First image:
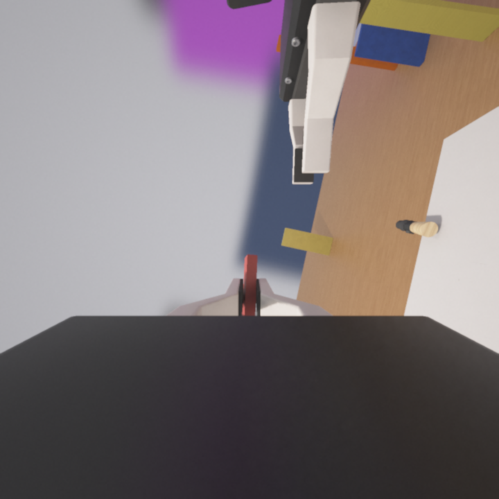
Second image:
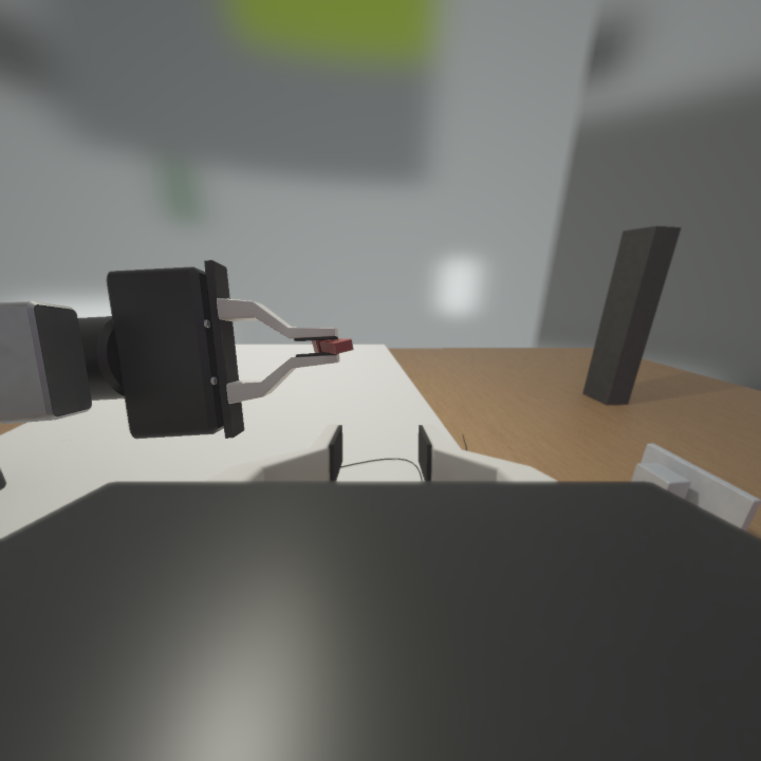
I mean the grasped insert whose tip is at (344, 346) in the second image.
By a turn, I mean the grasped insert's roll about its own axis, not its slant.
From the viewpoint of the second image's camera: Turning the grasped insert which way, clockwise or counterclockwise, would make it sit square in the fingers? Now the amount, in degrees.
10° clockwise

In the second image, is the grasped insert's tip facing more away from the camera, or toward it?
Toward

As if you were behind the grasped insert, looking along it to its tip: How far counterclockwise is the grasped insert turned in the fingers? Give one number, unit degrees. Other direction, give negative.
-10
